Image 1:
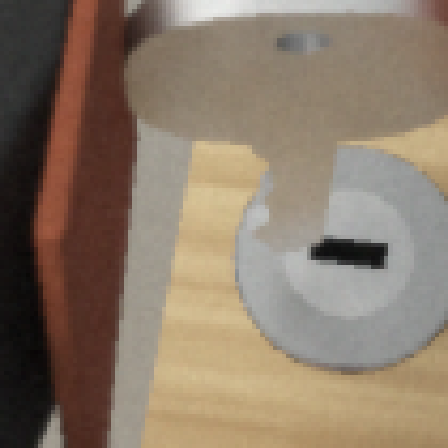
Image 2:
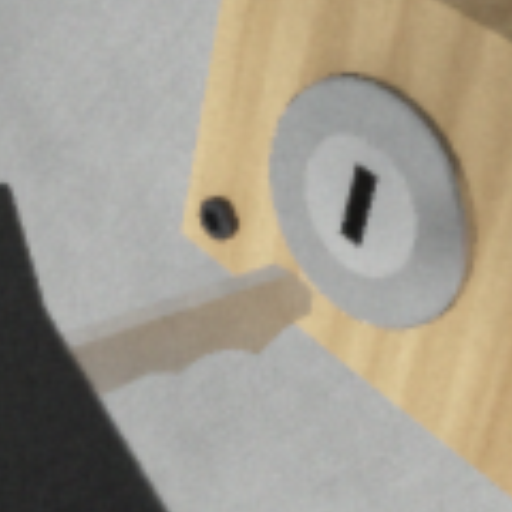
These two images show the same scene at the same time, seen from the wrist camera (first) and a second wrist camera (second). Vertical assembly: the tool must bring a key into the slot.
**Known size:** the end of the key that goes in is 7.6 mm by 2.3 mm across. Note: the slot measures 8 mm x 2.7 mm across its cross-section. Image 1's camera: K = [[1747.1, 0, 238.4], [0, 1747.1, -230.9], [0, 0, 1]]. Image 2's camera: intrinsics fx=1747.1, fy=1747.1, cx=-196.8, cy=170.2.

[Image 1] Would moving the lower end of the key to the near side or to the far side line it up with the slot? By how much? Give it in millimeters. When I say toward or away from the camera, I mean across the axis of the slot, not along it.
far side, 1 mm
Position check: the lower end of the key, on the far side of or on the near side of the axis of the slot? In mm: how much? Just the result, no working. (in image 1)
near side, 1 mm
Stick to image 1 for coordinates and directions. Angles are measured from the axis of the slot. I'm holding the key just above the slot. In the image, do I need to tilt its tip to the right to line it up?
Yes
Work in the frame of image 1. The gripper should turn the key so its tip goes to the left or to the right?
So the tip goes to the right.
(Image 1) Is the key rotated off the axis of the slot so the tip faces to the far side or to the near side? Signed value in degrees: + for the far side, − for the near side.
4
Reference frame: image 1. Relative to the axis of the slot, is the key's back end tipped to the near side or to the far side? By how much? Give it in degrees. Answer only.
near side, 4°
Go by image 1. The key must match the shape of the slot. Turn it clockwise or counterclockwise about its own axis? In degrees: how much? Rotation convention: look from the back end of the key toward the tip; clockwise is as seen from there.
clockwise, 10°
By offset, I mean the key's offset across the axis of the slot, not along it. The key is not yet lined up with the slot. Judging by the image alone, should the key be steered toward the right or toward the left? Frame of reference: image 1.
Toward the right
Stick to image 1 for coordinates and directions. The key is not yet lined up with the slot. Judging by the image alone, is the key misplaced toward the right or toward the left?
Toward the left
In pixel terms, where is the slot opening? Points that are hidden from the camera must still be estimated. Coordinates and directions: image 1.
(348,252)
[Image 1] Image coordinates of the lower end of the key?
(282,241)
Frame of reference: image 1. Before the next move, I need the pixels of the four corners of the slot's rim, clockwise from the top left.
(311,235), (388,244), (385,269), (308,260)
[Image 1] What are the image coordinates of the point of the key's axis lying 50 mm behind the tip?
(300,44)
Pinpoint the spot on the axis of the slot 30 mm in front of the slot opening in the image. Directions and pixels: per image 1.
(337,134)
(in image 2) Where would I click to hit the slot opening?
(358,205)
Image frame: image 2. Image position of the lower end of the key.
(302,297)
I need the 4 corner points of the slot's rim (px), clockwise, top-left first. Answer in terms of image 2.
(356,161), (378,176), (360,248), (339,233)
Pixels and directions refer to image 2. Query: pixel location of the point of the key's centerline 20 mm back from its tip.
(139,354)
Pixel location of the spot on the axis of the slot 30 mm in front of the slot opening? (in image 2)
(97,303)
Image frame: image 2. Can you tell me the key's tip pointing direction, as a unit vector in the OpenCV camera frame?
[0.84, -0.21, 0.51]
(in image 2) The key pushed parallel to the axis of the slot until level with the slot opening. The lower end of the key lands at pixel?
(364,273)
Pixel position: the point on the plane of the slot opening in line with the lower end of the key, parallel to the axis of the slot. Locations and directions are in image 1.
(287,268)
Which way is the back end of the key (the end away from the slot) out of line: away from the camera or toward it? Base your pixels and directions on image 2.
Toward it
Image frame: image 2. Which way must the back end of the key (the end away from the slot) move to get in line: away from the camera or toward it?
Away from the camera
